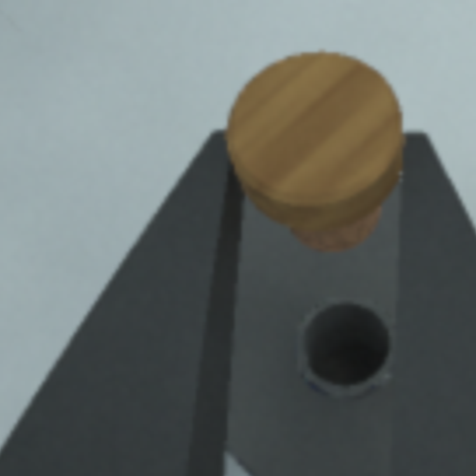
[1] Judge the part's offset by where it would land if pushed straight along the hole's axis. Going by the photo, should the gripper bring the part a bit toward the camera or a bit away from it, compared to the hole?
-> A bit toward the camera, 6.9 mm.
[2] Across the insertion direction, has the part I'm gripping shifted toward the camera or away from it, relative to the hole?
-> It has shifted away from the camera.
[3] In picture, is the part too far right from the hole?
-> Yes
